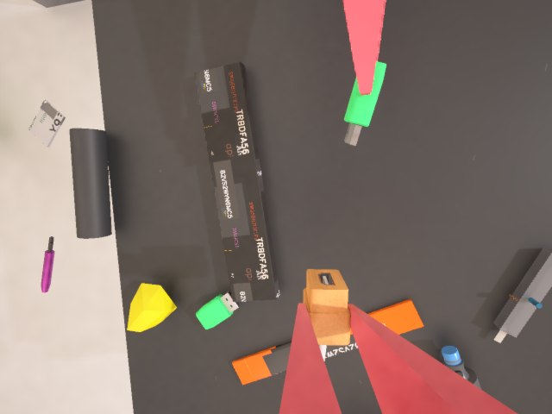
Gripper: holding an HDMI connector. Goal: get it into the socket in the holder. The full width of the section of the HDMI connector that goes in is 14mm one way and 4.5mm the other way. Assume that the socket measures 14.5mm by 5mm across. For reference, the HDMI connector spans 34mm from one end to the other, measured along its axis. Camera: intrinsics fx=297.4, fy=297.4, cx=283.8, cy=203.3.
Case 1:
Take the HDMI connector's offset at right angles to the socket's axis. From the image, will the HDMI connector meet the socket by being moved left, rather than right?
Yes
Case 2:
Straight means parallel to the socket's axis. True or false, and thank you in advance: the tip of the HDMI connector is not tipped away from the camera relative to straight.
False
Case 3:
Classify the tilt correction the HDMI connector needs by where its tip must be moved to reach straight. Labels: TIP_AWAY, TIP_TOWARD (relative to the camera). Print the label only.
TIP_TOWARD
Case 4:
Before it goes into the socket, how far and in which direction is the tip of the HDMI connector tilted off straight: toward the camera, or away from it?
11° away from the camera
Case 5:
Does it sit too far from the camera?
Yes.
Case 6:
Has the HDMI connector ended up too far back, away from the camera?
Yes
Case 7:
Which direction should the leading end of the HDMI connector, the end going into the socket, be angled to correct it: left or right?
right
